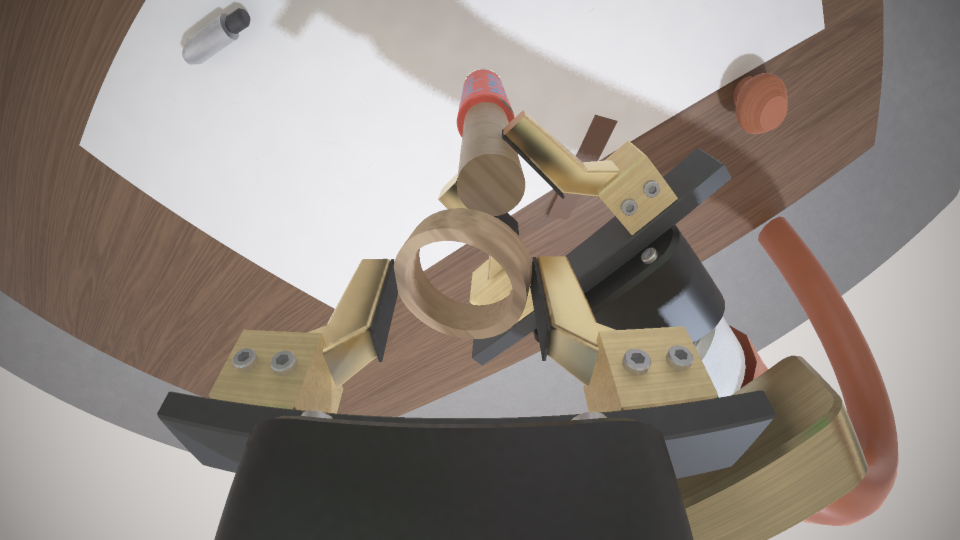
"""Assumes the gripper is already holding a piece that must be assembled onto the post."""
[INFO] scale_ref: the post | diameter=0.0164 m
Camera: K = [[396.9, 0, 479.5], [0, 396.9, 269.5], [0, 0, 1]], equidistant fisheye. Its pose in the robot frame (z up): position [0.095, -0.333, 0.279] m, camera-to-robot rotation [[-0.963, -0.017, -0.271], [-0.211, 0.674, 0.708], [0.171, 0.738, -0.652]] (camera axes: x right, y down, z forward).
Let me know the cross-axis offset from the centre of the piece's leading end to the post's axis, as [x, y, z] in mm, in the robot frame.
[-2.3, -18.3, -3.0]

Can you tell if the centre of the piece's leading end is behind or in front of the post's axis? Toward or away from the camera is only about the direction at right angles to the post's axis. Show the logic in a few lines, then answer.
Leading end at (468, 265), post at (491, 186)
Gap along the axis ≈ 7.2 mm
Pushed straight on, it lands at (468, 249)
Its miss has a component of 63.0 px away from the viewer
Scale that way ≈ 3.55 px/mm
Offset = 63.0 / 3.55 = 17.7 mm
Answer: Behind

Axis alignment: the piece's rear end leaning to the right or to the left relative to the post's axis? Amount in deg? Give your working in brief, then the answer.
Leading end at (468, 265)
10 mm back along its center line: (457, 290)
If it were straight, that would be at (467, 290)
The difference has a component of 10.7 px to the left
At about 4.44 px/mm, that's 10.7 / 4.44 = 2.4 mm
Its rear end leans asin(2.4 / 10) = 14° that way, so its leading end points to the right
Answer: 14° left

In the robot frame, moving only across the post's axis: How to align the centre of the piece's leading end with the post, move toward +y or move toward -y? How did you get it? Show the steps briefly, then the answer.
Move to the right ≈ 5.7 mm, along [-0.96, -0.22, 0.16]
Move away from the viewer ≈ -17.8 mm, along [-0.18, 0.96, 0.22]
y: 5.7 × -0.22 + -17.8 × 0.96 = -18.3 mm
Answer: -y

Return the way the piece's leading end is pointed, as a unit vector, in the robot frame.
[-0.43, 0.12, -0.90]

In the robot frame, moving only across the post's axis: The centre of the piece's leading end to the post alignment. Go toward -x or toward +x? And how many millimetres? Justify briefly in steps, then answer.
Move to the right ≈ 5.7 mm, along [-0.96, -0.22, 0.16]
Move away from the viewer ≈ -17.8 mm, along [-0.18, 0.96, 0.22]
x: 5.7 × -0.96 + -17.8 × -0.18 = -2.3 mm
Answer: 2.3 mm -x

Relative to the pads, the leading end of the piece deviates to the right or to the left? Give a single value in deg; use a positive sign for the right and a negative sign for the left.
14

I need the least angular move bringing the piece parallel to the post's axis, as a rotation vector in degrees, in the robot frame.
[3, -13, -3]

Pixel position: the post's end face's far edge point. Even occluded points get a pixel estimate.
(491, 216)

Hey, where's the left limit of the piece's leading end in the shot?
(409, 257)

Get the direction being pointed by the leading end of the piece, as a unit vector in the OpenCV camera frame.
[0.23, -0.57, 0.79]

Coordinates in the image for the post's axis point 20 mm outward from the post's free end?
(494, 227)

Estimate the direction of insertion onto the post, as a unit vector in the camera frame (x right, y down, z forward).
[-0.01, -0.58, 0.81]
